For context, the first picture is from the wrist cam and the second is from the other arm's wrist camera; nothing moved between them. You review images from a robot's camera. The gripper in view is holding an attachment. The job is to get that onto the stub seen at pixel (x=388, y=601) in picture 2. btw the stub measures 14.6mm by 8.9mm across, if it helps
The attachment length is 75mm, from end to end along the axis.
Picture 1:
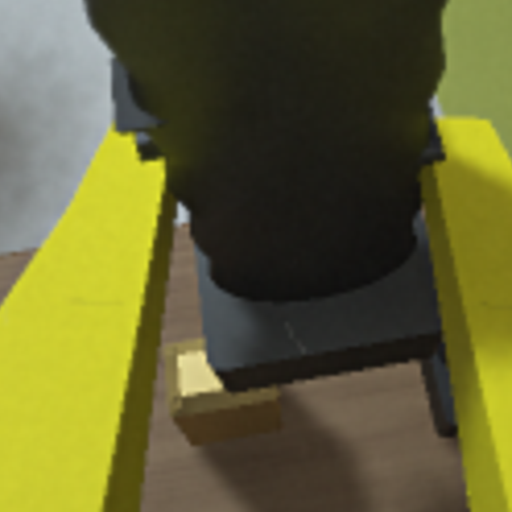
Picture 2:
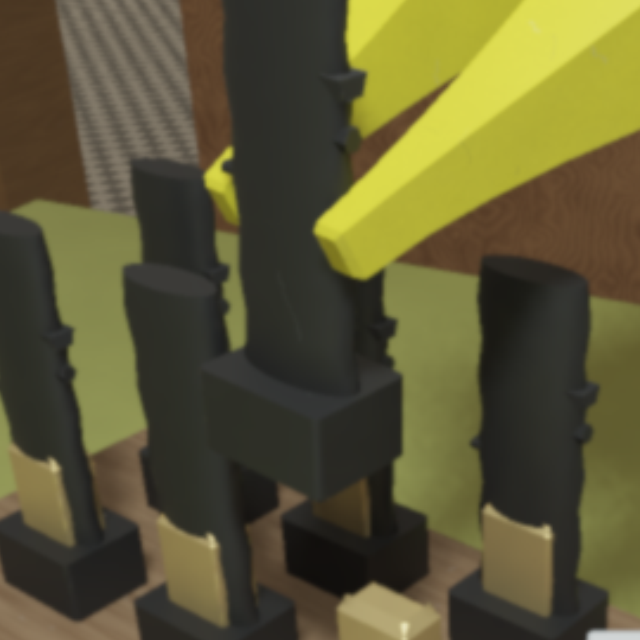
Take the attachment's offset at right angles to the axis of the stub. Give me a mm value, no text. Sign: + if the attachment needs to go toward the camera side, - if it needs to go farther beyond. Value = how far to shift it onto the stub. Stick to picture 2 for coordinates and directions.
8
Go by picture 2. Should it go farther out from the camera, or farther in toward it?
Farther in toward the camera, 8 mm.
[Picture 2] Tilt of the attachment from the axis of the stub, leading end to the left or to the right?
left
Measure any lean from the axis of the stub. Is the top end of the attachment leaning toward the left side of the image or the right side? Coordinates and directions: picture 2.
Right side
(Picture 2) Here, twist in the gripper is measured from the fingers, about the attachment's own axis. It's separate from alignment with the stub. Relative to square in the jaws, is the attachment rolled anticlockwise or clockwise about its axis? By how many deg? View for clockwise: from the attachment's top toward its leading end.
9 deg anticlockwise
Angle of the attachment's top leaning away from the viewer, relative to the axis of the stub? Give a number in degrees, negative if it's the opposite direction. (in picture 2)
-2
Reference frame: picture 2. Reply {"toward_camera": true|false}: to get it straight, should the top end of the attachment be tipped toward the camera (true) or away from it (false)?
{"toward_camera": false}
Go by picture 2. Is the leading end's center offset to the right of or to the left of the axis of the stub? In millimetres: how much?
11 mm left
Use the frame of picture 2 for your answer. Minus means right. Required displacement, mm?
-11 mm
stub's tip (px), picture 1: (218, 368)
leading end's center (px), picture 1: (317, 288)
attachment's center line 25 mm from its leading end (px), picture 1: (307, 219)
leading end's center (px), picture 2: (305, 451)
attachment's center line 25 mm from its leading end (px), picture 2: (297, 297)
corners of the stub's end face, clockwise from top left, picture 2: (341, 597), (372, 577), (435, 605), (404, 628)
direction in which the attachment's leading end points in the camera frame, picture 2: [-0.03, 0.81, 0.58]
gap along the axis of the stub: 23 mm
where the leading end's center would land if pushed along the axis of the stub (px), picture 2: (316, 578)
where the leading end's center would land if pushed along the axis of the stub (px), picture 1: (315, 334)
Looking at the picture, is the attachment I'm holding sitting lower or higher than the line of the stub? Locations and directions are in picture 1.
higher
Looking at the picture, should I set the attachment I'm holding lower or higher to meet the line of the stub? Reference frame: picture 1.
lower
